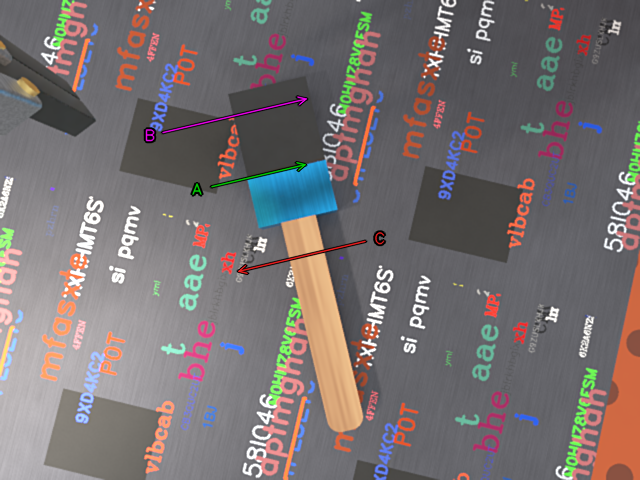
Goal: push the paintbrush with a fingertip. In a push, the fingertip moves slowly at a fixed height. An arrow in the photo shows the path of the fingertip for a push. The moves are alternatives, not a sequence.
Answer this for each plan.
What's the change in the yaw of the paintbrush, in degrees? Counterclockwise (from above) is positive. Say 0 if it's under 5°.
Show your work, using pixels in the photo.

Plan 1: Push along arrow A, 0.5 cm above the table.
Center of mass: (300, 224)
Path: (211, 186) to (305, 164)
Looking along the push, its line passes 3.1 cm left of the center of mass.
Pushing on the left turns it clockwise.
Answer: -21

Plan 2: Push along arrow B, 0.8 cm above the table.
Center of mass: (300, 224)
Path: (162, 132) to (306, 99)
Looking along the push, its line passes 6.3 cm left of the center of mass.
Pushing on the left turns it clockwise.
Answer: -25
